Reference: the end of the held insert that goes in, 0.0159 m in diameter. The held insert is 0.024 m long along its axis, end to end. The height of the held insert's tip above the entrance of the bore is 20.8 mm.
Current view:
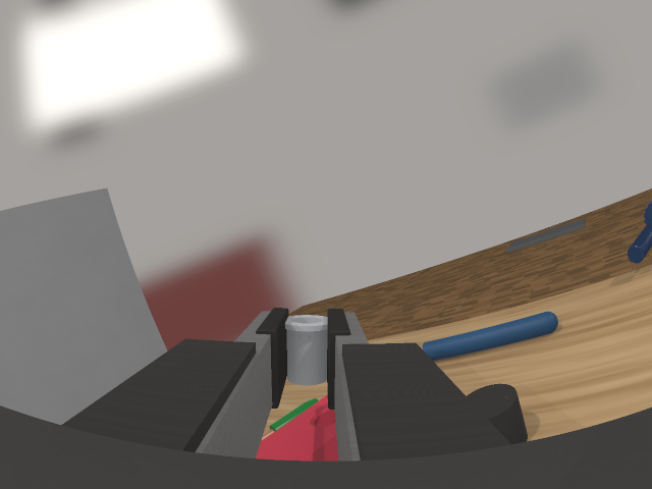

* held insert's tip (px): (307, 378)
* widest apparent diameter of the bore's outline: 38 px
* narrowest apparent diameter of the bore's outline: 15 px
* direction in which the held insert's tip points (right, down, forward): [-0.01, 1.00, 0.00]
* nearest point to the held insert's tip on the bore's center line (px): (310, 373)
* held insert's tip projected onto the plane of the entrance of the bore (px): (327, 420)
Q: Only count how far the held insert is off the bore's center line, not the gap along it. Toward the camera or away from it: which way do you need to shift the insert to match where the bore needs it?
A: Away
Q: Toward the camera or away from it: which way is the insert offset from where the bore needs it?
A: Toward
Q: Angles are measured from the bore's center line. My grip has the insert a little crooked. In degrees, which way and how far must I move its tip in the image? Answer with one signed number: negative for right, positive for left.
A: -22.8°
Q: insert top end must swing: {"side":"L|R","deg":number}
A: {"side":"L","deg":22.8}
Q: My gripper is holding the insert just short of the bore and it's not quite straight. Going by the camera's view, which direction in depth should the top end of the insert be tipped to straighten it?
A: Away from the camera
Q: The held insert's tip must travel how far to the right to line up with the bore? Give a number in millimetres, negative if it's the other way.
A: 2.0
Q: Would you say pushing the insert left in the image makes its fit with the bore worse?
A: Yes
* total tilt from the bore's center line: 23.2°
